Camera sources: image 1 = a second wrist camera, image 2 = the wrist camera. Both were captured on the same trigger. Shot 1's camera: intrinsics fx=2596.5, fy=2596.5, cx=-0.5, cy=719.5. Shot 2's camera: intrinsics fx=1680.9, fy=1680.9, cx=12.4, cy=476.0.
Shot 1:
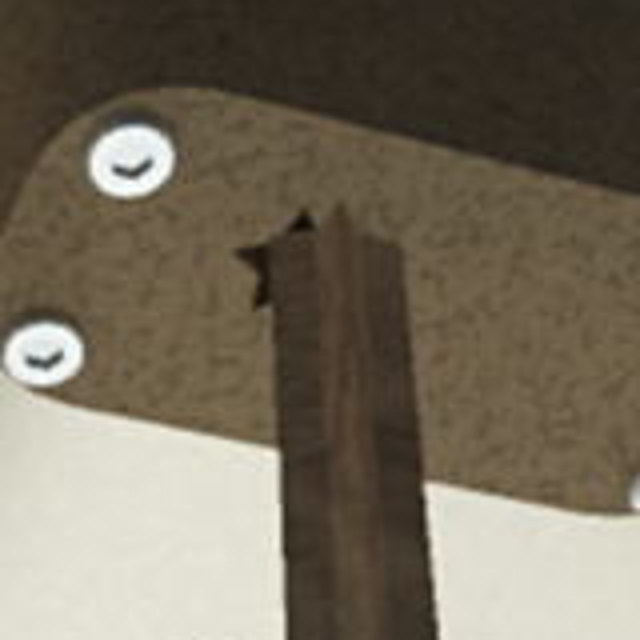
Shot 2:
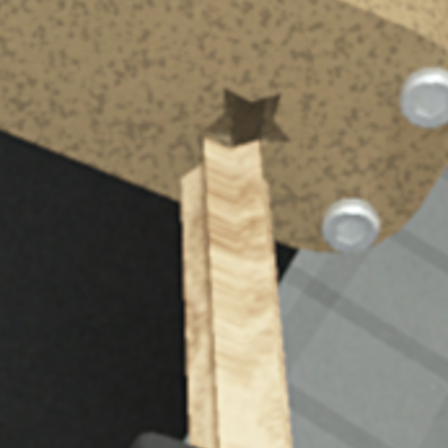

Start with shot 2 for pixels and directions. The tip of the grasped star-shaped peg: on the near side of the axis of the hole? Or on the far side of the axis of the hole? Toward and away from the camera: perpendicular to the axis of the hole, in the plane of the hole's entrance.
far side

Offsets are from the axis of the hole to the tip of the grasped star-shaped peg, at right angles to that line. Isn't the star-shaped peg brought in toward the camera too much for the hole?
No

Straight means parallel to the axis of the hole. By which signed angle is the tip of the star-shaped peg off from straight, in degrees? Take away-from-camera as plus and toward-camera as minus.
-2.3°

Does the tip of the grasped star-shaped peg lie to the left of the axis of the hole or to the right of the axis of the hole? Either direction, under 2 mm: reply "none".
none

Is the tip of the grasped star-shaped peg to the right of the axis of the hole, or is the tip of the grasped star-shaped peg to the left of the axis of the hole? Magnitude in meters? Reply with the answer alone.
0.001 m left

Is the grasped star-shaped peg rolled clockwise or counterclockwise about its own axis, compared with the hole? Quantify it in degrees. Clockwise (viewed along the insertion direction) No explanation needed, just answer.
1.4° clockwise

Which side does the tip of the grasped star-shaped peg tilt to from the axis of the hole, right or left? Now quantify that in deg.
7.2° left

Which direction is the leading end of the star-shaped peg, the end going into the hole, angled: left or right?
left

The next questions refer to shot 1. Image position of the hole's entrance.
(297, 265)

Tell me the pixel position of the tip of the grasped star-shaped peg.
(332, 257)

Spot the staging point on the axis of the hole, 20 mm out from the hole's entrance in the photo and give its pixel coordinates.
(344, 465)

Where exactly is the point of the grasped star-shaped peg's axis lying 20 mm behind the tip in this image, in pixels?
(345, 452)

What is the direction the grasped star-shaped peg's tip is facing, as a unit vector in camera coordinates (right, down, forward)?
[0.05, -0.72, 0.69]

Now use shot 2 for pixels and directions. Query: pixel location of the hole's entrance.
(247, 124)

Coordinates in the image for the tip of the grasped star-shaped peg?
(226, 170)

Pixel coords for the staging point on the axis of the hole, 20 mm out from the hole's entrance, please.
(231, 237)

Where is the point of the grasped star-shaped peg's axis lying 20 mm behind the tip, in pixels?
(234, 296)

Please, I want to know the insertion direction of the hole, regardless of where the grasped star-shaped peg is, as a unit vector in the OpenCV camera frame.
[0.17, -0.68, 0.71]

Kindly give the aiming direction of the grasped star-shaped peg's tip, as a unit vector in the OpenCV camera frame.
[0.05, -0.72, 0.69]

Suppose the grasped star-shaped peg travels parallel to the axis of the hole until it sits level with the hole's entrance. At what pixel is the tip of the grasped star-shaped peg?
(229, 151)

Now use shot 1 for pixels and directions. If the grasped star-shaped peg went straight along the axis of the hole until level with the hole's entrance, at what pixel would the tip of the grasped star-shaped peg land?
(324, 224)

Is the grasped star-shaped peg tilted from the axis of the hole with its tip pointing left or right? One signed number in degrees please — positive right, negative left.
6.2

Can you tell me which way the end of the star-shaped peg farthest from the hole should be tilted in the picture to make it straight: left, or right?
Right
